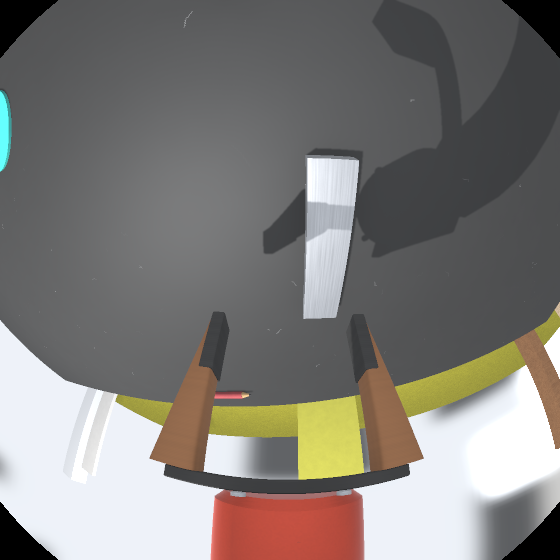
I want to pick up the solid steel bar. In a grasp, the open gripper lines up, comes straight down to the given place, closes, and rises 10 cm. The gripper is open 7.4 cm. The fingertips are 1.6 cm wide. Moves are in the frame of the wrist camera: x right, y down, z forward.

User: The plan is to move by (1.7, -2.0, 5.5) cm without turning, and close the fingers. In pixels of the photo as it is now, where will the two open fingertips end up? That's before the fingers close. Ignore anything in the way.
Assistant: (262, 286) and (348, 287)

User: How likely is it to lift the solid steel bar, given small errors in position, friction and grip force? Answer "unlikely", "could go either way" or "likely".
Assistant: likely

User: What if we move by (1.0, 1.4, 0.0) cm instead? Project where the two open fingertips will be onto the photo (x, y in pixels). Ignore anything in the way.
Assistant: (244, 343) and (362, 343)

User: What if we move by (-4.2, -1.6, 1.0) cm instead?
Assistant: (173, 293) and (280, 297)

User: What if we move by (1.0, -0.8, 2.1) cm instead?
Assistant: (248, 305) and (354, 306)

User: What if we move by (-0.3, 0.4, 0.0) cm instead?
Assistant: (222, 328) and (343, 330)

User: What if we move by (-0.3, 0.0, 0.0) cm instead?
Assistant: (222, 321) and (343, 323)

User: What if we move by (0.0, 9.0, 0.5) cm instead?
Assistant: (237, 434) and (336, 435)

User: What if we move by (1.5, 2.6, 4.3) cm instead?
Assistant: (259, 343) and (349, 343)

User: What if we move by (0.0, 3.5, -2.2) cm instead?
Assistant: (221, 389) and (356, 390)
